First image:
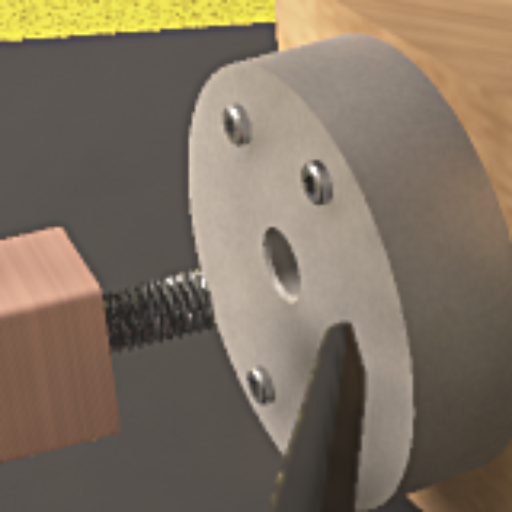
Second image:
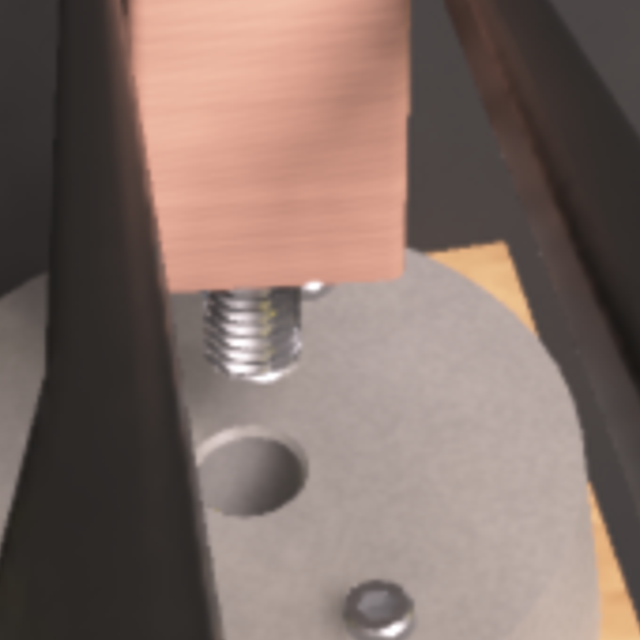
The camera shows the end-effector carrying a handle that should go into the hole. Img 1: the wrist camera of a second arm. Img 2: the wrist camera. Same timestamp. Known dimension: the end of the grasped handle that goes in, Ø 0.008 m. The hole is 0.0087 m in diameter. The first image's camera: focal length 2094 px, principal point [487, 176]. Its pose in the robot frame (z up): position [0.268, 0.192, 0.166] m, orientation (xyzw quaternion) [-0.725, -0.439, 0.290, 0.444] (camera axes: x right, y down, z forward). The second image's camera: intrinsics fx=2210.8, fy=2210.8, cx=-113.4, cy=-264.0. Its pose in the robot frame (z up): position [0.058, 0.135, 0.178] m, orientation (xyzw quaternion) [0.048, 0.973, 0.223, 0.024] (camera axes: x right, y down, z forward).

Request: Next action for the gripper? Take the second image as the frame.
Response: Swing the handle's tail end 8.3 degrees left, pivoting on its tip. Shift the handle 2.2 mm left and 2.7 mm to the near side. Then guide it straight in.
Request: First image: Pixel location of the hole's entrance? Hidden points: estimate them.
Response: [281, 264]
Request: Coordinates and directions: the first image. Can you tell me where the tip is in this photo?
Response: [205, 299]
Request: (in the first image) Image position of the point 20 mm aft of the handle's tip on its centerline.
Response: [48, 338]
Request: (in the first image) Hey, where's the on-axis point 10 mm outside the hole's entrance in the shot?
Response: [210, 287]
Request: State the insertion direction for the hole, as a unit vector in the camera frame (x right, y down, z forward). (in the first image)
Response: [0.84, -0.26, 0.48]
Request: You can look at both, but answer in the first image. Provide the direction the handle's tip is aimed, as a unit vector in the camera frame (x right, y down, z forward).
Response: [0.91, -0.21, 0.36]
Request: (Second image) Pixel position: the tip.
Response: [252, 351]
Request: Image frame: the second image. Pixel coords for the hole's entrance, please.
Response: [247, 470]
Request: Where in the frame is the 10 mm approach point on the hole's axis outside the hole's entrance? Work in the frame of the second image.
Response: [228, 377]
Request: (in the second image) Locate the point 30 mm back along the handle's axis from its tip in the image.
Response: [250, 38]
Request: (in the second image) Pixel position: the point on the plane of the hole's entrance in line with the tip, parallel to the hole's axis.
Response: [269, 442]
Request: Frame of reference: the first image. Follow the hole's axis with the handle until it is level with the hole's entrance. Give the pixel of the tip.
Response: [275, 277]
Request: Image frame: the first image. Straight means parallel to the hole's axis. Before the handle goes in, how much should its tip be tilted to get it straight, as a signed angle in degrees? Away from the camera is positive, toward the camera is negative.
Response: +7.3°
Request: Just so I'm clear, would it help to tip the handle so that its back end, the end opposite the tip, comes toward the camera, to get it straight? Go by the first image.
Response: Yes
